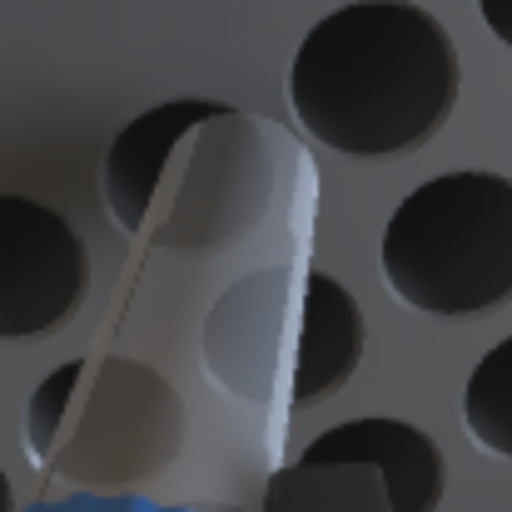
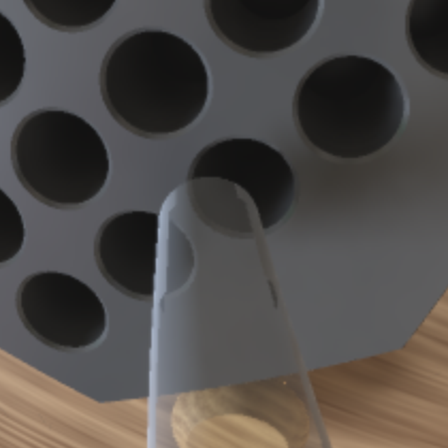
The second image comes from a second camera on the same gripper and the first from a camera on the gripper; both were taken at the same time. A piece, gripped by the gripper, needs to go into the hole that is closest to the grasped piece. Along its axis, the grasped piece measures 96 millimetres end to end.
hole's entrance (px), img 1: [185, 179]
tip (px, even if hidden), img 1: [240, 182]
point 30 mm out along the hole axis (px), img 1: [200, 274]
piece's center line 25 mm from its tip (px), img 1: [219, 265]
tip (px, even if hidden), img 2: [209, 221]
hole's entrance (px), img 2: [242, 188]
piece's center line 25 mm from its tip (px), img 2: [216, 284]
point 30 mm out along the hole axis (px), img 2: [226, 263]
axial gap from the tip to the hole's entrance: 8 mm
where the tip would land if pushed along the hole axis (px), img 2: [214, 204]
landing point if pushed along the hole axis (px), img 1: [235, 160]

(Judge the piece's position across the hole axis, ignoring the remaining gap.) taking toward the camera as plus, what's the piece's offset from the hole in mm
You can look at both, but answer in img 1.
+1 mm

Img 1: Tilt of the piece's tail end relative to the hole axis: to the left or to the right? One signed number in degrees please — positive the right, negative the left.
-10

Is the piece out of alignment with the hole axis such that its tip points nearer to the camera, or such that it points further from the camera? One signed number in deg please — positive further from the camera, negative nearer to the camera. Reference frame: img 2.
5

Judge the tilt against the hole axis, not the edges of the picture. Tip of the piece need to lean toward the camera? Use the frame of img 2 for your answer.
Yes
